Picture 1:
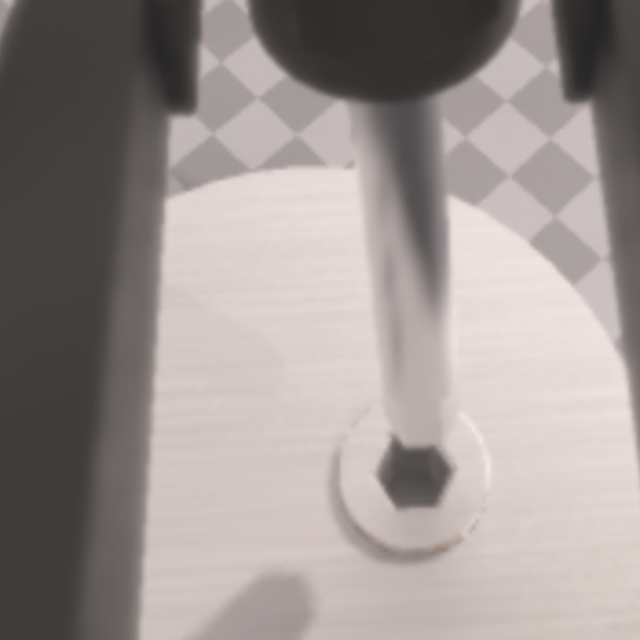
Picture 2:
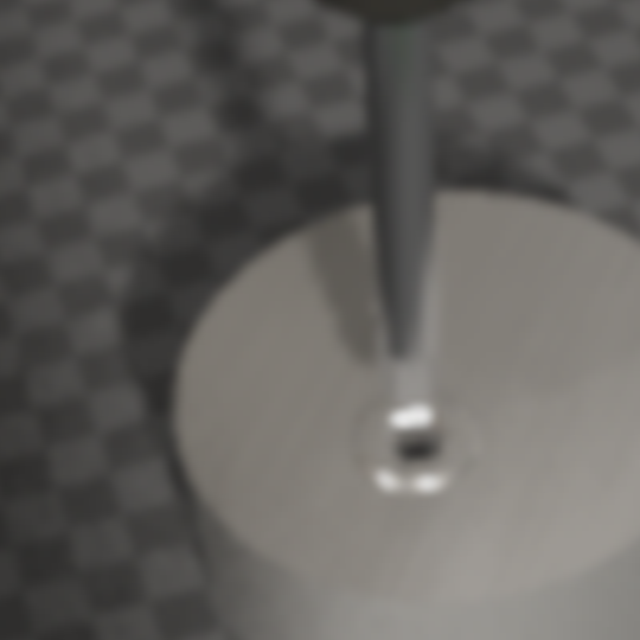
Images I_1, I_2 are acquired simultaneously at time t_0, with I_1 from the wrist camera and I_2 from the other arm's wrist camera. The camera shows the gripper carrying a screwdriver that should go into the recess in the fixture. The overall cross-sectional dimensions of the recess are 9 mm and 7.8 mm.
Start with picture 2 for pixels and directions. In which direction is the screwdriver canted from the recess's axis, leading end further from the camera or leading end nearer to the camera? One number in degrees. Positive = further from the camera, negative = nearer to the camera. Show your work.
If it were straight, the screwdriver would be seen about 42° from end-on
It's seen about 43° from end-on
Its upper end leans 43 - 42 = 1° further from the camera, so its leading end points nearer to the camera
Answer: -1
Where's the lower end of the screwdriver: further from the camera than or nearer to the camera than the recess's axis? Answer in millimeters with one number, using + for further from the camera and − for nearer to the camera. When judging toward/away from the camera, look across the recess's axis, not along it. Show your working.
Picture 2: leading end at x=410, y=389, recess at x=415, y=437
Picture 1: leading end at x=422, y=415, recess at x=412, y=470
Let g be the gap along the axis, d the offset away from picture 2's camera, and s the offset to the right in picture 2
s ≈ 0.1 mm
In picture 2 it looks 6.8 mm out along the axis: 0.65 g + 0.76 d = 6.8
In picture 1 it looks 5.5 mm out along the axis: 0.4 g - 0.46 d + 0.79 s = 5.5
Solving: g = 12.0 mm, d = -1.3 mm
Answer: -1.3
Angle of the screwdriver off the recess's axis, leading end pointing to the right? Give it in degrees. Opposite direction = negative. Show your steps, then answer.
Leading end at x=410, y=389
50 mm back along its center line: x=399, y=114
If it were straight, that would be at x=383, y=120
The difference has a component of 17.3 px to the right
At about 8.05 px/mm, that's 17.3 / 8.05 = 2.1 mm
Its upper end leans asin(2.1 / 50) = 2° that way, so its leading end points to the left
Answer: -2
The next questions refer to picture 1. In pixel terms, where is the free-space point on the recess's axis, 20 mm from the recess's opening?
x=411, y=387
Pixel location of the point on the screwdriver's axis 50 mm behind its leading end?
x=399, y=150
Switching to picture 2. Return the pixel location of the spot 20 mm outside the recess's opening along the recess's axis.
x=405, y=343
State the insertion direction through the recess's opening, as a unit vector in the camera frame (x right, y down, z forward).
[0.03, 0.63, 0.77]
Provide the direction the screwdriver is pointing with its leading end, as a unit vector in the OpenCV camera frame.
[-0.01, 0.65, 0.76]
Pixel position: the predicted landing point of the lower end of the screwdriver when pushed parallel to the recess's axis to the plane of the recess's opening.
x=416, y=444
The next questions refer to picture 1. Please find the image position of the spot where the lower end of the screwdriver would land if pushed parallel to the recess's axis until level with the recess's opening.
x=423, y=463
